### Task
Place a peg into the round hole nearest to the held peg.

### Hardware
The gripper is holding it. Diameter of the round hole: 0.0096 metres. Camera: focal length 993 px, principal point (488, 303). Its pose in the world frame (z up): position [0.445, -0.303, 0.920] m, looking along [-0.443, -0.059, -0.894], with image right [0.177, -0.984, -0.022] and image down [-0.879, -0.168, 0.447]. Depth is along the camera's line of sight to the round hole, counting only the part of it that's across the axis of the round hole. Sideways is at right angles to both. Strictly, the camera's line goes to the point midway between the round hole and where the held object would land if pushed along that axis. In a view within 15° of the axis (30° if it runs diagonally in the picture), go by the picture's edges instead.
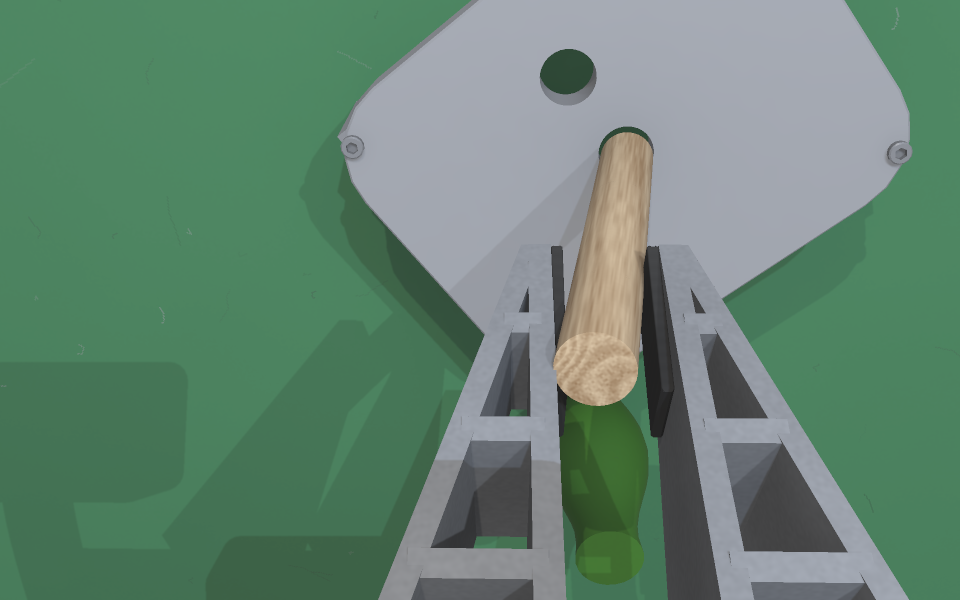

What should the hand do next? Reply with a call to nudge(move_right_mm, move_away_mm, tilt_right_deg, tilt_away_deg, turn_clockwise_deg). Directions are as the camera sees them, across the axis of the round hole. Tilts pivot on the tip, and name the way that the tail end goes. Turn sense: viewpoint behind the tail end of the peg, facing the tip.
nudge(0.1, -0.2, 8, 3, 0)
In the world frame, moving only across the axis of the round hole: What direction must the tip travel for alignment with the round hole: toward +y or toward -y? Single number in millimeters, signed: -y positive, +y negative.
0
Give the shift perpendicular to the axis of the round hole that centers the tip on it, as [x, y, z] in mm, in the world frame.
[0.2, 0.0, 0.0]
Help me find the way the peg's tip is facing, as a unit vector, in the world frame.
[0.02, -0.15, -0.99]
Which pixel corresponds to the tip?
(626, 157)
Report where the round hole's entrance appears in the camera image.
(626, 153)
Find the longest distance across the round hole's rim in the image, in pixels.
56 px
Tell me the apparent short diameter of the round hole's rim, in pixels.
52 px
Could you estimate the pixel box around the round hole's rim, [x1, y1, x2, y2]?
[598, 126, 653, 179]
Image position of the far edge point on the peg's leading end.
(634, 181)
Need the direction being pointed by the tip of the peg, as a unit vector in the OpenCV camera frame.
[0.17, -0.43, 0.89]
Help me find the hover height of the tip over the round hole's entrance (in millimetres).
2 mm
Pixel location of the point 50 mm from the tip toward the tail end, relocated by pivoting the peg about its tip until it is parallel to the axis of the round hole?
(666, 280)
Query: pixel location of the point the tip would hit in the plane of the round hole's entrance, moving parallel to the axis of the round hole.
(625, 154)
